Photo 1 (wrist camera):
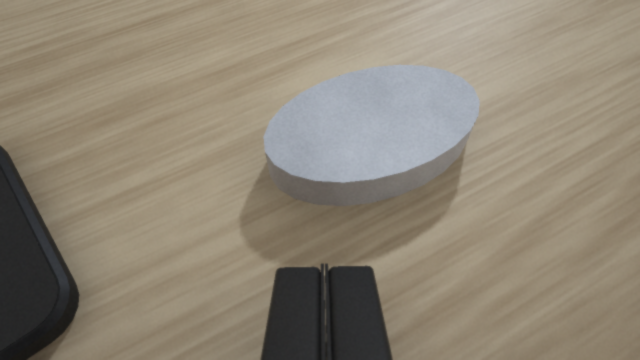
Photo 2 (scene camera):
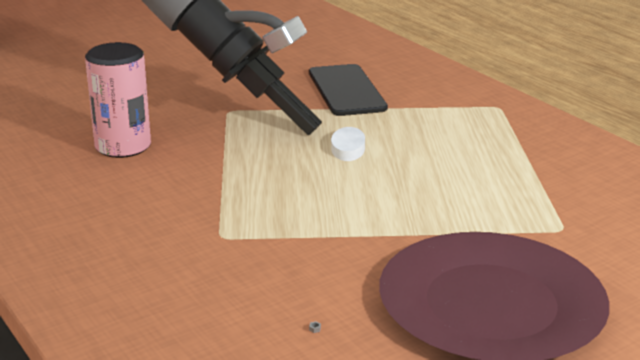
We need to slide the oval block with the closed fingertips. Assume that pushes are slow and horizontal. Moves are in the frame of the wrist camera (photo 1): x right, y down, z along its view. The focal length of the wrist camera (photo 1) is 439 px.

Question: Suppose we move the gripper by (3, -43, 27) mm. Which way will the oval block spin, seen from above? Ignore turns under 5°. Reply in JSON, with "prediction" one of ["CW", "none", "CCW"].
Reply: {"prediction": "CW"}

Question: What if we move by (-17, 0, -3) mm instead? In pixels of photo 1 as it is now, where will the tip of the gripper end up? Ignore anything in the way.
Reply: (250, 295)
